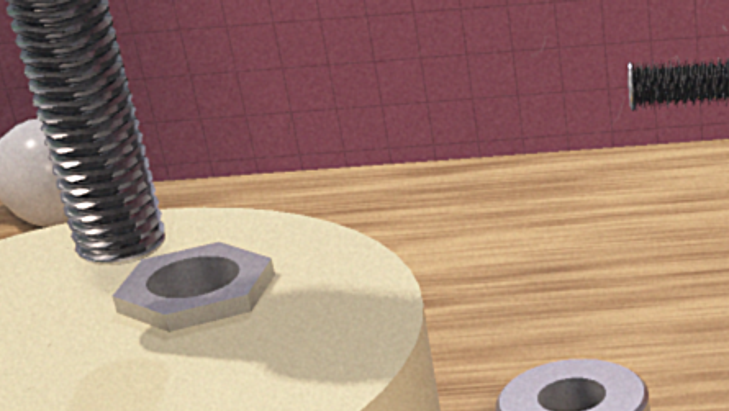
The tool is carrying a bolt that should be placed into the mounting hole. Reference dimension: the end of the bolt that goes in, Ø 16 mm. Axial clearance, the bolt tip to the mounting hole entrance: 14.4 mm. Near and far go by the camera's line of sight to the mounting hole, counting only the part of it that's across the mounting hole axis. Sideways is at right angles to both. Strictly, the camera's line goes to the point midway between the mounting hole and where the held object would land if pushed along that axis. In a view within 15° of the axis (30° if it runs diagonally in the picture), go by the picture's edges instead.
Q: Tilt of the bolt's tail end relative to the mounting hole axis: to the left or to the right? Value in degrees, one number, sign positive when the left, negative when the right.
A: 0
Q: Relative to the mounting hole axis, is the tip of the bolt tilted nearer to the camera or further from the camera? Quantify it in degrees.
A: 5° further
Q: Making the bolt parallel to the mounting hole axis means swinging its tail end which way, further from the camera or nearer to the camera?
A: Further
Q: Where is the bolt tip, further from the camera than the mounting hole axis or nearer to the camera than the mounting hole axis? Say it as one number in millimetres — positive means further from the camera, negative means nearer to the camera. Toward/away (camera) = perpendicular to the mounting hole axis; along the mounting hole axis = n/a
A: -12.1
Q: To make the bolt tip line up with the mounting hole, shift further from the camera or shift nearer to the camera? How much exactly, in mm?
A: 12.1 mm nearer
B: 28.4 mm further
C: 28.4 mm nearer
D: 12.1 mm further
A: D
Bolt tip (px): x=121, y=244
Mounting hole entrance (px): x=193, y=276
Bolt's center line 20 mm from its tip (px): x=94, y=141
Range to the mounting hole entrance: 32.2 cm
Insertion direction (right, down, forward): [0.06, 0.83, 0.56]
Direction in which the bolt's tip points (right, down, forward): [0.03, 0.79, 0.62]
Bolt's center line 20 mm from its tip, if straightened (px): x=92, y=138
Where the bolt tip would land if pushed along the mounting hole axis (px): x=141, y=316
